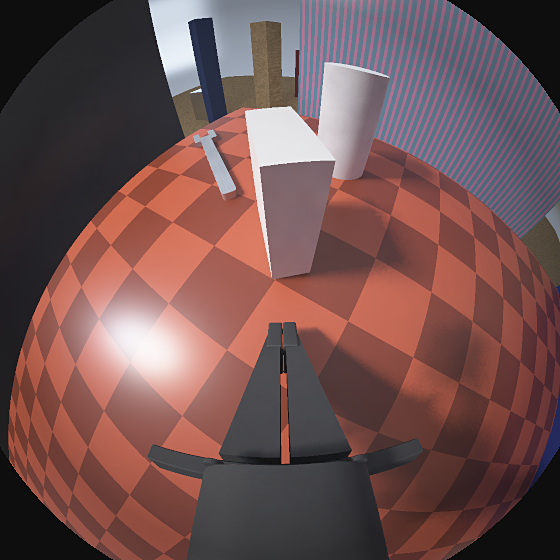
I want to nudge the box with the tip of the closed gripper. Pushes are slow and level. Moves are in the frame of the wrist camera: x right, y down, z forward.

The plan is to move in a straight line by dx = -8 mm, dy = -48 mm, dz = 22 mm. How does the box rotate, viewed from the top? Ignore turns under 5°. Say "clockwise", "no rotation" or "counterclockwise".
clockwise
